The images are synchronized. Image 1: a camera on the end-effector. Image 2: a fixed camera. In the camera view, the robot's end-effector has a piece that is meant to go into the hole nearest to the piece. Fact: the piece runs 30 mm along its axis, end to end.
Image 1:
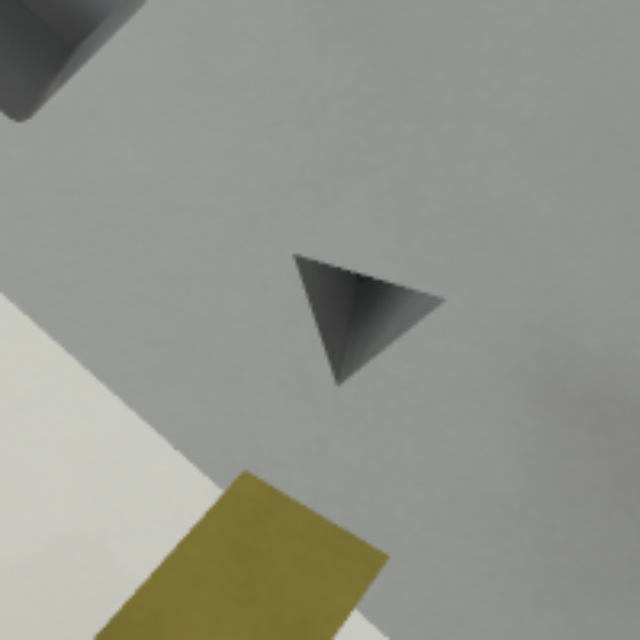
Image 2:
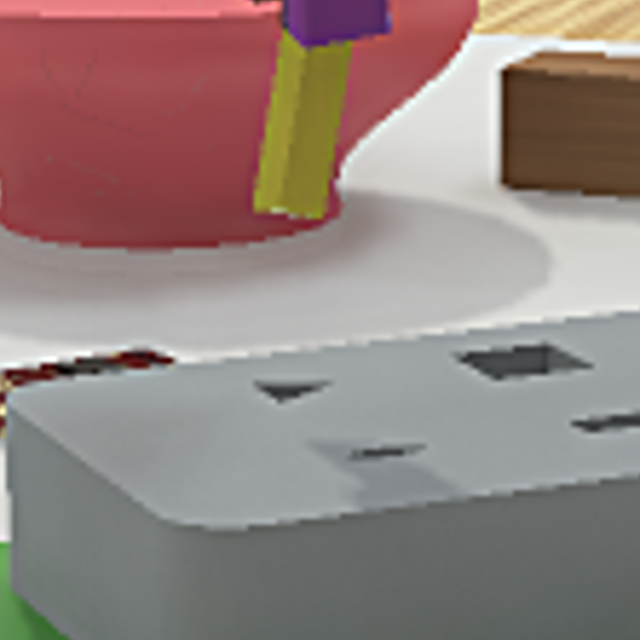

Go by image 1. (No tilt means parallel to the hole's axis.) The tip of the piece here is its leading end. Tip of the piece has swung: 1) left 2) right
2
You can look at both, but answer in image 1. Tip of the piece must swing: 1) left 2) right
1
